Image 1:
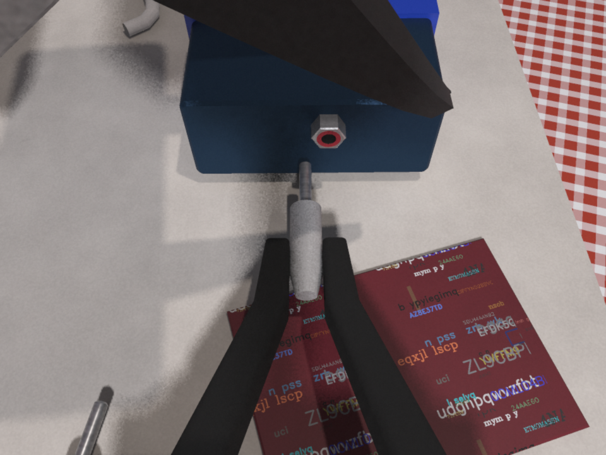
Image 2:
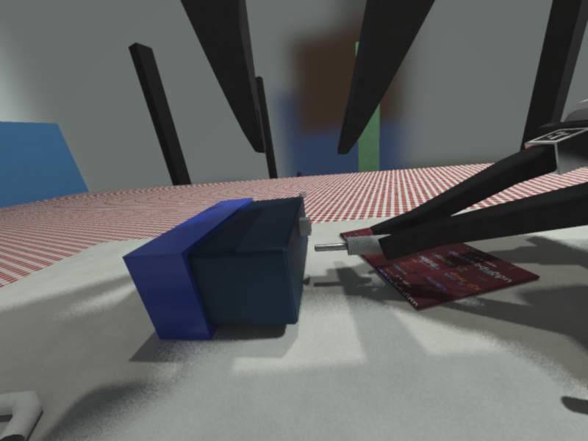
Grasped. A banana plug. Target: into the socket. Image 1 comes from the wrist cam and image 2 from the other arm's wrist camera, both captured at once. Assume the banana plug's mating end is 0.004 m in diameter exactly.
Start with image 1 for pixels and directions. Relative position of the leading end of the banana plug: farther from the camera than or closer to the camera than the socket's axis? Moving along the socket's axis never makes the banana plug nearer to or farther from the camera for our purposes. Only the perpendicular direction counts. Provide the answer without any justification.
farther
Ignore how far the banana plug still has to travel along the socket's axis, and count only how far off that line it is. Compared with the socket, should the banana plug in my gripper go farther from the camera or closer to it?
It should go closer to the camera.
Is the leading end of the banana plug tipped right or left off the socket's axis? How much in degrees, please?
0°
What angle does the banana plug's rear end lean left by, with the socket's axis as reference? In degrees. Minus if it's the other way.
0
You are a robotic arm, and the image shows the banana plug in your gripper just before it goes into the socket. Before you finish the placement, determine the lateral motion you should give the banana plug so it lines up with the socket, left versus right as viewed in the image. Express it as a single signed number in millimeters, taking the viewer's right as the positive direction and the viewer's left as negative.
+8 mm
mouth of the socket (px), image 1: (328, 139)
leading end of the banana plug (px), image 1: (305, 163)
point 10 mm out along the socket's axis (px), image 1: (329, 163)
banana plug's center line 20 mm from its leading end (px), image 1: (305, 213)
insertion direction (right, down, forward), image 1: [0.00, -0.85, 0.53]
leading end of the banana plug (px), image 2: (314, 248)
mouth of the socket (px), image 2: (310, 225)
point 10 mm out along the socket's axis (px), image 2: (328, 224)
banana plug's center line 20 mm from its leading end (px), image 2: (351, 246)
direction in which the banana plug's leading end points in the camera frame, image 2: [-0.98, 0.08, 0.16]
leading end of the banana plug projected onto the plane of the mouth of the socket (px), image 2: (312, 248)
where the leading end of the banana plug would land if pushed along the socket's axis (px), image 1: (305, 160)
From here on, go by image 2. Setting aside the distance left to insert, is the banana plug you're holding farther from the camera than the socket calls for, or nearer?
Nearer
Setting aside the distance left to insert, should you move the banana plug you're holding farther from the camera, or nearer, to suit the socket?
Farther
